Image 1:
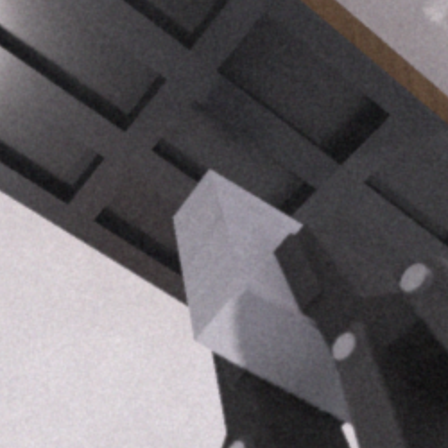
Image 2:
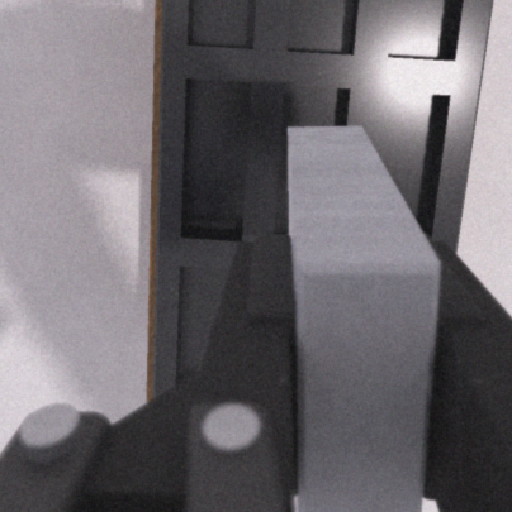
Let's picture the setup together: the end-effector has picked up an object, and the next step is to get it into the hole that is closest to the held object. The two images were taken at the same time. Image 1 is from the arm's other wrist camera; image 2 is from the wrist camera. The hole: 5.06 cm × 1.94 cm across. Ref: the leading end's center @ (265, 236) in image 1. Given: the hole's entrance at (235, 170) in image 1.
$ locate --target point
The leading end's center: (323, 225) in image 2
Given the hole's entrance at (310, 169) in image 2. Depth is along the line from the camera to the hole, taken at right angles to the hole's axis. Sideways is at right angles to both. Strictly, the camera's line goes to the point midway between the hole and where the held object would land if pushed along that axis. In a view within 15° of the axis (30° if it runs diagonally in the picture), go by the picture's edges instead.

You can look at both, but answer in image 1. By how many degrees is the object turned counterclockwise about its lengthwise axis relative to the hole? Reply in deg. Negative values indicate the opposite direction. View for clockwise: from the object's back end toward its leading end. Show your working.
Across its leading end, its midline runs from (248, 256) to (282, 215)
Matched to the hole, that would run from (246, 255) to (284, 216)
So it's rolled about 5° counterclockwise
Answer: 5

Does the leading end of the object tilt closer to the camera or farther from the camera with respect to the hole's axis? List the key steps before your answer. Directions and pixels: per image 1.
If it were straight, the object would be seen about 33° from end-on
It's seen about 29° from end-on
Its back end leans 33 - 29 = 4° closer to the camera, so its leading end points farther from the camera
Answer: farther

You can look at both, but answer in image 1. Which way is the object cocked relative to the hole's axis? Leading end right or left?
right

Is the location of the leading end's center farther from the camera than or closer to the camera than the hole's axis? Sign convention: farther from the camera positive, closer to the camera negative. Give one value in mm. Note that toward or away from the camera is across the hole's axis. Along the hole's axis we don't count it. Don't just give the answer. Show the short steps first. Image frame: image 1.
Image 1: leading end at (265, 236), hole at (235, 170)
Image 2: leading end at (323, 225), hole at (310, 169)
Let g be the gap along the axis, d the offset away from image 1's camera, and s the offset to the right in image 1
s ≈ -0.5 mm
In image 1 it looks 18.7 mm out along the axis: 0.46 g + 0.89 d = 18.7
In image 2 it looks 12.8 mm out along the axis: 0.29 g - 0.7 d - 0.65 s = 12.8
Solving: g = 41.7 mm, d = -0.5 mm
Answer: -0.5
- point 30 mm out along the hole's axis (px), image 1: (257, 216)
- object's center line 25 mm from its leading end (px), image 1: (285, 285)
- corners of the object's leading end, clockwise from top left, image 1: (209, 171), (352, 257), (316, 296), (177, 215)
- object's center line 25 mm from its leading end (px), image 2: (335, 289)
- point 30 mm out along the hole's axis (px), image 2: (318, 203)
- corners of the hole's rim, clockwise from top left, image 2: (284, 84), (350, 88), (335, 249), (273, 244)
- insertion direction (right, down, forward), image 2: [0.04, -0.19, 0.98]
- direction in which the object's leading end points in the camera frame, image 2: [0.05, -0.27, 0.96]
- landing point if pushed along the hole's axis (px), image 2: (310, 172)
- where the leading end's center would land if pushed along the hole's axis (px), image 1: (232, 169)

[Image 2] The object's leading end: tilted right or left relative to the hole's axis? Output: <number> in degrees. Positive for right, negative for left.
1
